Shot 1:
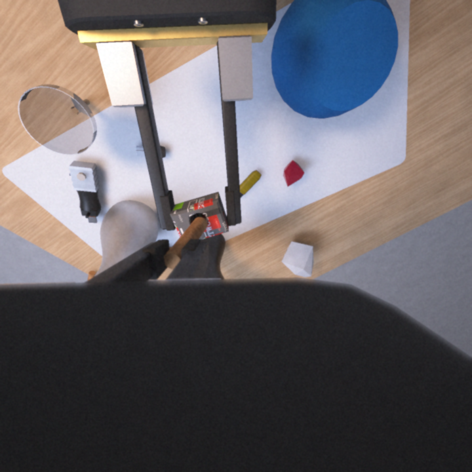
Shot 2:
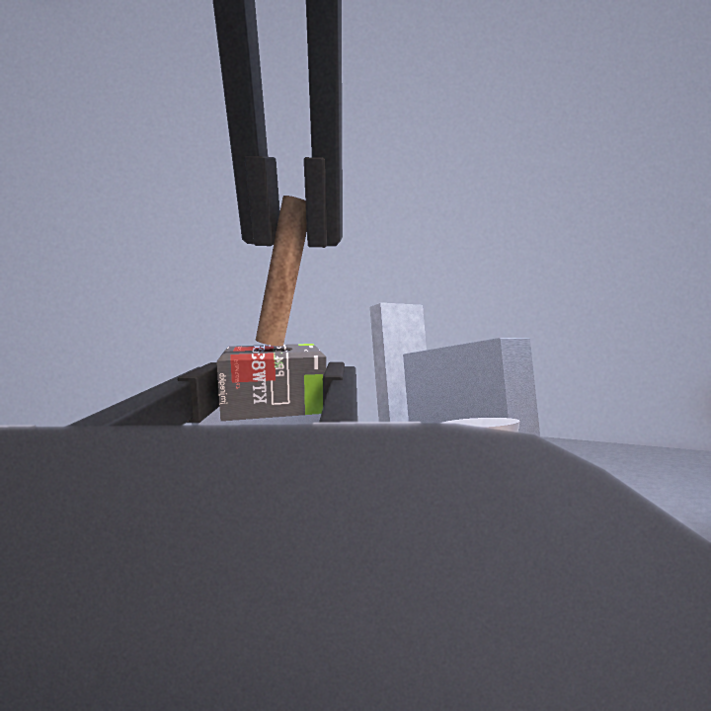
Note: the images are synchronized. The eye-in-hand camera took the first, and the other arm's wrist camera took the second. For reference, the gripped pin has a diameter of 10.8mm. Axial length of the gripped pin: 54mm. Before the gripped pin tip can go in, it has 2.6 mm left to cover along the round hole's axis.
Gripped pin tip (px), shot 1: [200, 223]
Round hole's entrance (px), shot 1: [198, 221]
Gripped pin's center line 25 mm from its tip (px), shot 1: [189, 238]
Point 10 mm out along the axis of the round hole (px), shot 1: [197, 226]
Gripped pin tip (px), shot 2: [269, 342]
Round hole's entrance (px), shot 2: [273, 349]
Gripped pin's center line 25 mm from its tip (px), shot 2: [282, 278]
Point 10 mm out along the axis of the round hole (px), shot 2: [272, 323]
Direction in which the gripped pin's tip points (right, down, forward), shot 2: [-0.23, 0.96, 0.17]
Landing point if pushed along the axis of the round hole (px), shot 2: [269, 349]
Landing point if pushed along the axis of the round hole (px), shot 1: [200, 222]
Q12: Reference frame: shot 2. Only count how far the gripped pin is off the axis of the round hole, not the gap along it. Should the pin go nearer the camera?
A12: Yes
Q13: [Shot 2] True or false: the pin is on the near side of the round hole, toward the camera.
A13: False
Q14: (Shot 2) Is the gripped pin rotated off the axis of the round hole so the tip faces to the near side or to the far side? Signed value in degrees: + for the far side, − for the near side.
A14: 4
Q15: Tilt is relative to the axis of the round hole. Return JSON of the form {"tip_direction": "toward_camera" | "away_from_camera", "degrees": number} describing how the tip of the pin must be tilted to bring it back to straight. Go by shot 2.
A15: {"tip_direction": "toward_camera", "degrees": 4}
